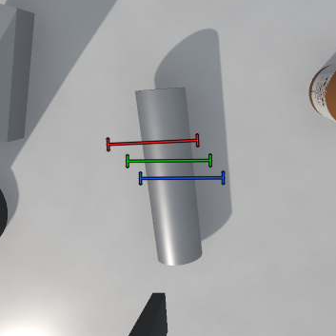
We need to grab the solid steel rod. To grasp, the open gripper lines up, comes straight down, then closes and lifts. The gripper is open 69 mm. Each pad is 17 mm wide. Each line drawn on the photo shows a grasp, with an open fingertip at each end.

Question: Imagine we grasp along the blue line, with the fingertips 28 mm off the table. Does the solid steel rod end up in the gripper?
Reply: No
